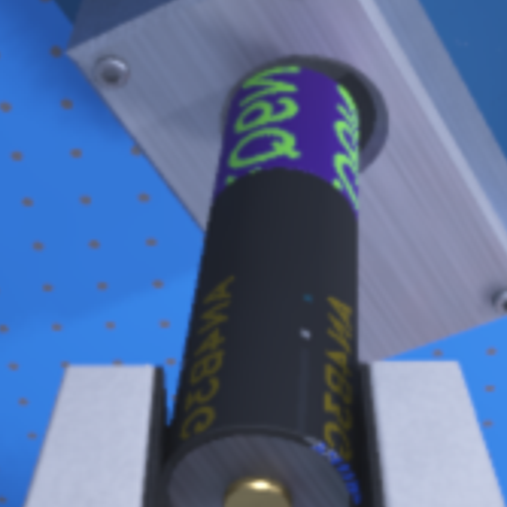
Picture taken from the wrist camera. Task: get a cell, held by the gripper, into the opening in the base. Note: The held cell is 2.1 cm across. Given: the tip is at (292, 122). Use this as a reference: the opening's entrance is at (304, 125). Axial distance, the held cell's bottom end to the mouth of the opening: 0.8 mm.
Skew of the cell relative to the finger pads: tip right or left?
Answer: right
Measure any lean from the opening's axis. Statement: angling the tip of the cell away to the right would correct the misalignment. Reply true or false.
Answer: false
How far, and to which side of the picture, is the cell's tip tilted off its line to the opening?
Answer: 3° to the right
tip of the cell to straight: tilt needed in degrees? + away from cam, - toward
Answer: -2°
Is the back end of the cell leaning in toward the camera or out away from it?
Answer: toward
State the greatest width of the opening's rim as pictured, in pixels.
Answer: 144 px
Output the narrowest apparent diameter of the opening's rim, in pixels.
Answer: 116 px
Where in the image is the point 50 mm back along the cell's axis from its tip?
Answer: (271, 354)
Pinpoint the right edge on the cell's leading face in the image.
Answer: (358, 123)
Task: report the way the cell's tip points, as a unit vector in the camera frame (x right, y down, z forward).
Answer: [0.07, -0.48, 0.87]
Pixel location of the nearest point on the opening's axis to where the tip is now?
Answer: (304, 128)
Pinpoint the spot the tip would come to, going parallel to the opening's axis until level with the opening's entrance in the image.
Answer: (292, 119)
